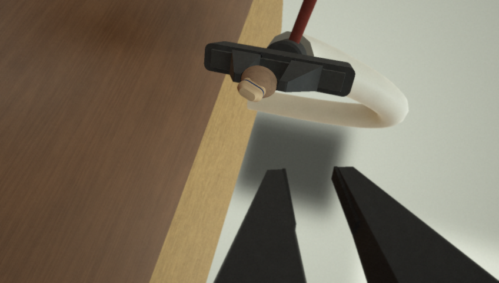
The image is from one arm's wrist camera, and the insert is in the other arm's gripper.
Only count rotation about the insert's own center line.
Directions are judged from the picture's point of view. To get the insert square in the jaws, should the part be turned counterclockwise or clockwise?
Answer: Counterclockwise
